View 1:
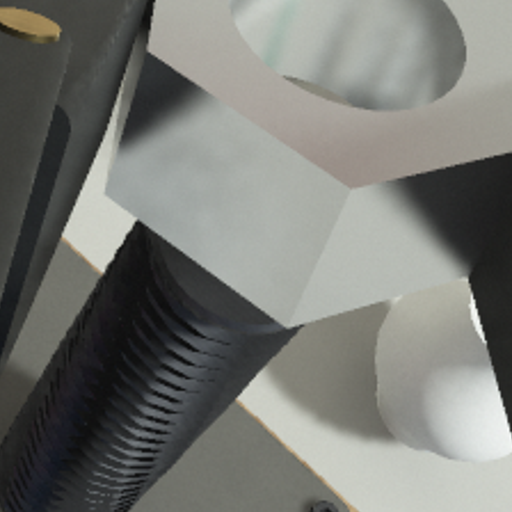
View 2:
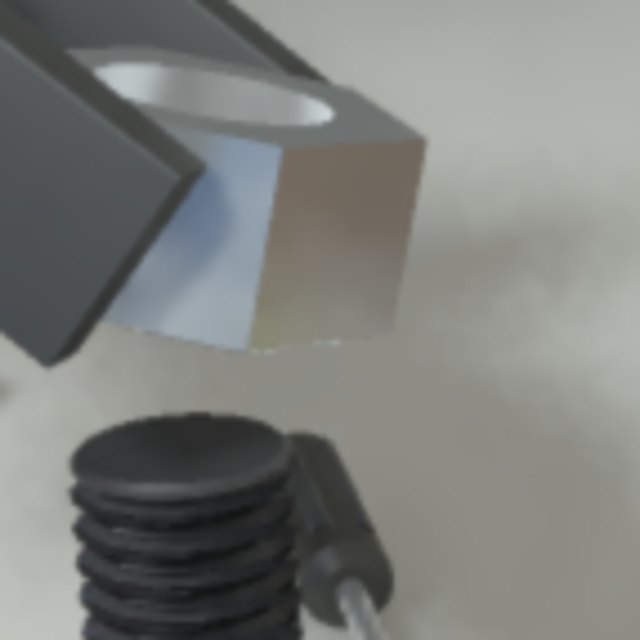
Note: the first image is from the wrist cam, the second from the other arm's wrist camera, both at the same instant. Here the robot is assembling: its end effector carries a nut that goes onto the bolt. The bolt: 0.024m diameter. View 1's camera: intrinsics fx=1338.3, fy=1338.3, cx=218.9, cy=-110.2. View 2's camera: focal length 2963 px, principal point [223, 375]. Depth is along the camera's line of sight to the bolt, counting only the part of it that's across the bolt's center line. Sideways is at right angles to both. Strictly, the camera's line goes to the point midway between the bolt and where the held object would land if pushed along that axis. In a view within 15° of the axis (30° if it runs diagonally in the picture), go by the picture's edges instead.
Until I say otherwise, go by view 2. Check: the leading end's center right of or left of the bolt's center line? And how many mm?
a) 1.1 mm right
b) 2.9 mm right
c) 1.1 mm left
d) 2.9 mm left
a

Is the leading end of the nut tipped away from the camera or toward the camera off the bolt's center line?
toward

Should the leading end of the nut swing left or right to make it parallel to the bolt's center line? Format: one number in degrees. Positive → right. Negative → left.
13

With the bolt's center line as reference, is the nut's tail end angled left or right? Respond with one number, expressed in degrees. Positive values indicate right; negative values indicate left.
13

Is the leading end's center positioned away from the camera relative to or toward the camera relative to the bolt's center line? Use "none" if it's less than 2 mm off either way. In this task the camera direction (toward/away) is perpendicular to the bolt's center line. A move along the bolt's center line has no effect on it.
none
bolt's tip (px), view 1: [245, 233]
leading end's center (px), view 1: [291, 156]
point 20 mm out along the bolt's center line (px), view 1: [307, 151]
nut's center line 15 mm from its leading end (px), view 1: [332, 57]
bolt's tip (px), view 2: [179, 447]
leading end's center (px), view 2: [179, 289]
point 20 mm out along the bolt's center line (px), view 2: [166, 261]
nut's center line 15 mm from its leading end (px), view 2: [203, 146]
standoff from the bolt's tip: 16.9 mm
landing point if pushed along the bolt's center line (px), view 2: [190, 445]
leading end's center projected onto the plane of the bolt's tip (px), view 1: [240, 224]

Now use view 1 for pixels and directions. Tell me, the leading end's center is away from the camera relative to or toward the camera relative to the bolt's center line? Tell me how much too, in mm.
away, 0.6 mm
